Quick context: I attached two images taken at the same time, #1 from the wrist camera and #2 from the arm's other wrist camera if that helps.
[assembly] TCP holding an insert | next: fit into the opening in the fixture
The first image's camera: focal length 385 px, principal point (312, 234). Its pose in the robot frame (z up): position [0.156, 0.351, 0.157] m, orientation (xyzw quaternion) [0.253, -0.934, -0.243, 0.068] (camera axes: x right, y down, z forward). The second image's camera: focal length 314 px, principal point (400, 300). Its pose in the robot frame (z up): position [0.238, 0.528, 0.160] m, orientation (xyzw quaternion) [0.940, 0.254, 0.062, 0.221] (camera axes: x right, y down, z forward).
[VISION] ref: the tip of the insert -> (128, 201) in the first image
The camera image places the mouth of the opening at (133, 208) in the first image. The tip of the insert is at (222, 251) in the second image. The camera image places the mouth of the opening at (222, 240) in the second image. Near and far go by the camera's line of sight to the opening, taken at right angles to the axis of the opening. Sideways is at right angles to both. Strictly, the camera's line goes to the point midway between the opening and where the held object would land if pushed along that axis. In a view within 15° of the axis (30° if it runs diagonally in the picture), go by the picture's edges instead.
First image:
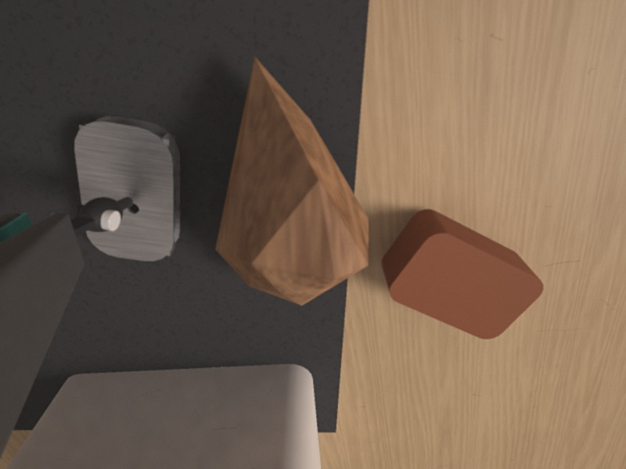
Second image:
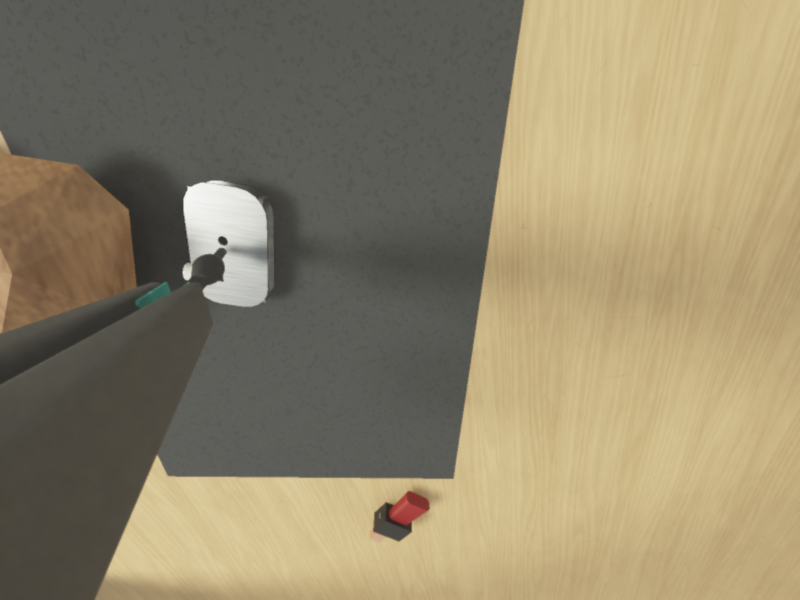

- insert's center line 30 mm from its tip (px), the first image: (79, 225)
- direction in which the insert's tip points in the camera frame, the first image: [0.10, -0.34, 0.93]
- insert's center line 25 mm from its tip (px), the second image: (201, 278)
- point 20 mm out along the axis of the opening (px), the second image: (199, 253)
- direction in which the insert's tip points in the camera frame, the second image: [-0.11, -0.58, 0.81]
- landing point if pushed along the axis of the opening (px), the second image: (225, 249)
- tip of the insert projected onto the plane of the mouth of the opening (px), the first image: (130, 199)

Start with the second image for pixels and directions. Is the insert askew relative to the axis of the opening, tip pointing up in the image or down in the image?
up

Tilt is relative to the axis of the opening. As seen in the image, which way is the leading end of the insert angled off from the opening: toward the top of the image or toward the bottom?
top

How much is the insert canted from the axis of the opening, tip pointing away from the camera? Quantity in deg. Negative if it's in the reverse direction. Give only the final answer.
1

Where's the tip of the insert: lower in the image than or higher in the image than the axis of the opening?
lower

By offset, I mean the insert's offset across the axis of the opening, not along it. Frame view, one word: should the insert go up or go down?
up

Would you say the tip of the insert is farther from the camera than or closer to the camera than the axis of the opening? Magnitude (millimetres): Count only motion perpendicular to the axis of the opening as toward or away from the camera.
farther, 2 mm

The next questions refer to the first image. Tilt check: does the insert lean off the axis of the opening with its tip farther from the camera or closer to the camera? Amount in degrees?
farther, 2 deg

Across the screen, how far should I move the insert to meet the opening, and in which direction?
3 mm to the right
